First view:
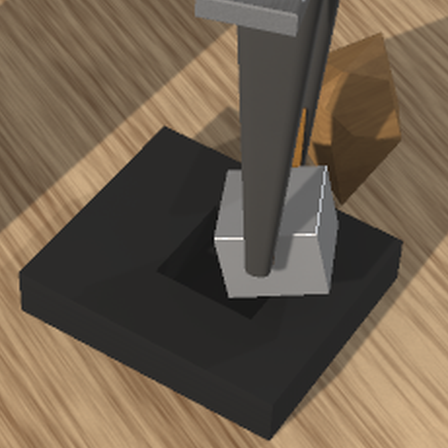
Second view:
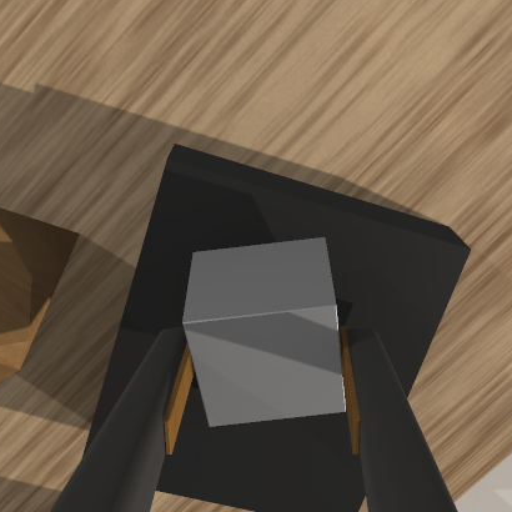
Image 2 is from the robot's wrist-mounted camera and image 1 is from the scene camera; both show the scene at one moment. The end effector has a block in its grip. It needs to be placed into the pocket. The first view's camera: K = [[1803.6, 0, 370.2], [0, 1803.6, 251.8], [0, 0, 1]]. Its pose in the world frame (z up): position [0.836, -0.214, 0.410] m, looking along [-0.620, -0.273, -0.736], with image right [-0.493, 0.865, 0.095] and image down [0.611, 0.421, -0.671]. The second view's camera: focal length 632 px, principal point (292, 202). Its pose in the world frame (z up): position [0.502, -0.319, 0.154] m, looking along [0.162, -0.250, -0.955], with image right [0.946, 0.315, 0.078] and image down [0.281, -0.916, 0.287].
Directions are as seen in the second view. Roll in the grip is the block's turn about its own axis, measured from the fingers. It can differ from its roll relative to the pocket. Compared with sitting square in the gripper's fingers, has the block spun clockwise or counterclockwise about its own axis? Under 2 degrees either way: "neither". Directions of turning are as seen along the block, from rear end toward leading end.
counterclockwise
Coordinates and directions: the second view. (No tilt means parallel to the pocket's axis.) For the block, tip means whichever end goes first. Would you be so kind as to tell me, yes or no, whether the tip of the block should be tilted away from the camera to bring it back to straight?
Yes
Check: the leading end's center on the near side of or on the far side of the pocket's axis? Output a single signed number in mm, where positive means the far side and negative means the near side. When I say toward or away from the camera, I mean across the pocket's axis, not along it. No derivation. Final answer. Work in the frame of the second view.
-14.9
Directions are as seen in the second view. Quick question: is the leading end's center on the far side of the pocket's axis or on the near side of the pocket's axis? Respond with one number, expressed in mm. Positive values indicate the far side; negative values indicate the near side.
-14.9
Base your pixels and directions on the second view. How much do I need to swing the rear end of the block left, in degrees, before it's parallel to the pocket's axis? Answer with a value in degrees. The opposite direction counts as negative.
-3
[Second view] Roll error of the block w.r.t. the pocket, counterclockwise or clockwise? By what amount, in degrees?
25 degrees counterclockwise
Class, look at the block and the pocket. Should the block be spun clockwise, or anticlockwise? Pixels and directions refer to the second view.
clockwise
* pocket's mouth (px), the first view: (233, 260)
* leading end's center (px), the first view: (284, 260)
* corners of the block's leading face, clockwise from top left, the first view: (242, 229), (338, 224), (329, 294), (229, 298)
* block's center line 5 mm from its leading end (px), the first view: (281, 248)
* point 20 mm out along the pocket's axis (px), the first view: (236, 213)
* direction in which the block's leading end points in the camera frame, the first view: [0.13, 0.72, 0.68]
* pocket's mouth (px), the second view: (268, 344)
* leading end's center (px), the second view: (267, 295)
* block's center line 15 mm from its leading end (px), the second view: (268, 341)
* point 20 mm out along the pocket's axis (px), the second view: (272, 392)
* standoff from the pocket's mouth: 4.2 mm
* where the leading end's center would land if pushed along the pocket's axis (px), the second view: (266, 288)
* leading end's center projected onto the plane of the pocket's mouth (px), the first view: (283, 270)
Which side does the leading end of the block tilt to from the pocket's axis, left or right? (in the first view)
right
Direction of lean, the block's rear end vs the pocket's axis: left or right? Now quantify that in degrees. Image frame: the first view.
13 degrees left
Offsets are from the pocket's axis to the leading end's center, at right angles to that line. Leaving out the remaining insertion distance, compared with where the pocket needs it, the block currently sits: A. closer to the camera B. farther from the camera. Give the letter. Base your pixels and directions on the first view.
A
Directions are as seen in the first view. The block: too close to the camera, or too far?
Too close
